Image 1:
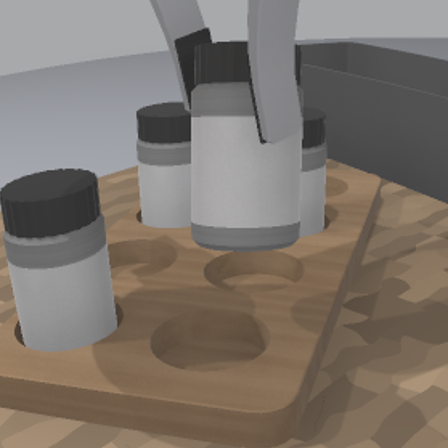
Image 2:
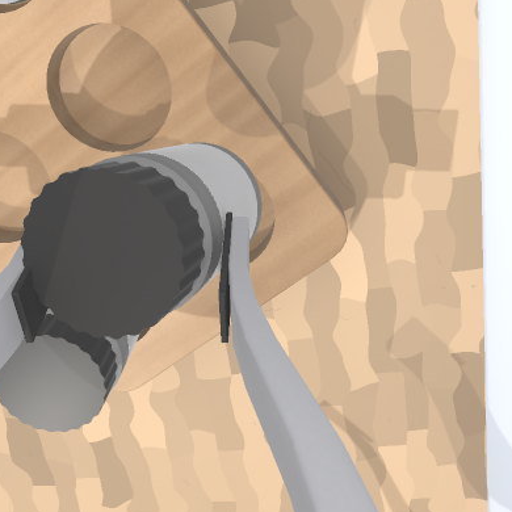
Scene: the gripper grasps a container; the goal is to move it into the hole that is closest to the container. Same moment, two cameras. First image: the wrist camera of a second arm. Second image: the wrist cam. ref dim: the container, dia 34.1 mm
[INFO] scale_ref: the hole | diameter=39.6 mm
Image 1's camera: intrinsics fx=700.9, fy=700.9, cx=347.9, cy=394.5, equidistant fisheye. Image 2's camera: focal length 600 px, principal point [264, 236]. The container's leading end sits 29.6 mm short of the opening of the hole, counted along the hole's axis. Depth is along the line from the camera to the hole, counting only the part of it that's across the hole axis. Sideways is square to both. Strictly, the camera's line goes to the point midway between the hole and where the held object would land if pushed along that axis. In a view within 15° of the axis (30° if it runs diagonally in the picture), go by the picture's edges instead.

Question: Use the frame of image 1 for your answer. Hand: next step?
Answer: Swing the container's rear end 13 degrees nearer to the camera, pivoting on its leading end. Shift the container 0.0127 m to the left and 0.0078 m nearer to the camera. Then guide it straight in.
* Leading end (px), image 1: [245, 242]
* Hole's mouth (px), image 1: [210, 337]
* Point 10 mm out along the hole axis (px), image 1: [208, 310]
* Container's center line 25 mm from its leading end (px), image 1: [246, 164]
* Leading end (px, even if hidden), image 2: [204, 203]
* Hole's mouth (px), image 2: [216, 218]
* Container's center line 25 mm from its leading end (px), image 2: [172, 219]
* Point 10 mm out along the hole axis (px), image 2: [212, 228]
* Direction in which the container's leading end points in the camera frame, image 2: [0.21, -0.21, 0.95]
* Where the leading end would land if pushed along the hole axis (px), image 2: [216, 175]
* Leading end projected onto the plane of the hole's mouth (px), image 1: [247, 324]
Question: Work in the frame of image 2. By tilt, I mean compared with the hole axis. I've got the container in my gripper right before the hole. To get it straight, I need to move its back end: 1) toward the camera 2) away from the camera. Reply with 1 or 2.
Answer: 2
